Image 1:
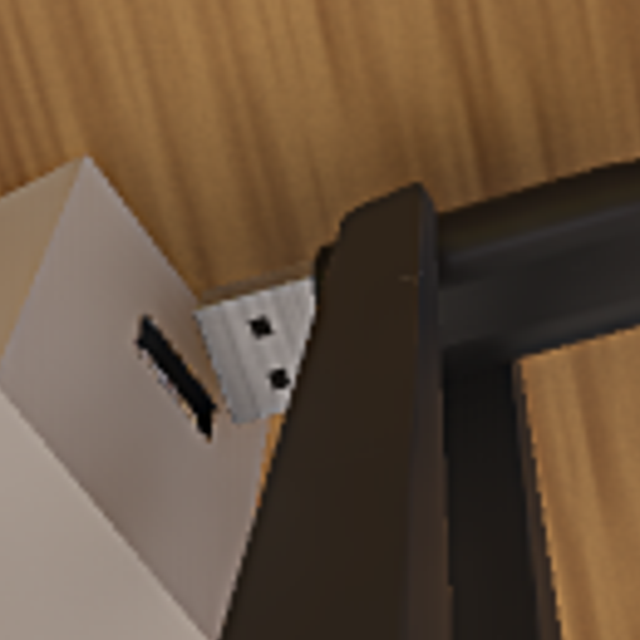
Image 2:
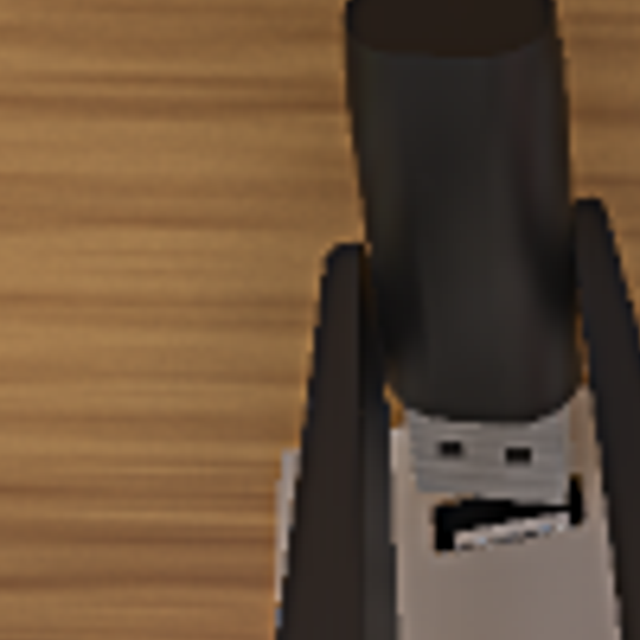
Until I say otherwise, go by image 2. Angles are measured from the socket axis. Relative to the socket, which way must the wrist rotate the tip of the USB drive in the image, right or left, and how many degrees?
Right, 11 degrees
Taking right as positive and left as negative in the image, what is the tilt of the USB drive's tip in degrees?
-11°
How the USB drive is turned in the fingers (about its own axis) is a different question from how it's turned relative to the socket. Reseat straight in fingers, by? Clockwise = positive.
-13°
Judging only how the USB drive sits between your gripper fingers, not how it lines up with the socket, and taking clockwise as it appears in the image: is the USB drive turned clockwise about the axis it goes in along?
Yes
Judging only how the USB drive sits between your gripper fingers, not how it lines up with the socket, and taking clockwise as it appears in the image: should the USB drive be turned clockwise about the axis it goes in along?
No
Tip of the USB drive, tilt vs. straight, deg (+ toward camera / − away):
-3°
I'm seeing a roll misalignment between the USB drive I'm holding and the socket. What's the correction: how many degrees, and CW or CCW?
13° CCW
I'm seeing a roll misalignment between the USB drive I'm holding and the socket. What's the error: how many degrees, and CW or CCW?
13° CW
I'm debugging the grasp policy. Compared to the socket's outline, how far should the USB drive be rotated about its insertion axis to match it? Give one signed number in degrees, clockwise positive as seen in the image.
-13°
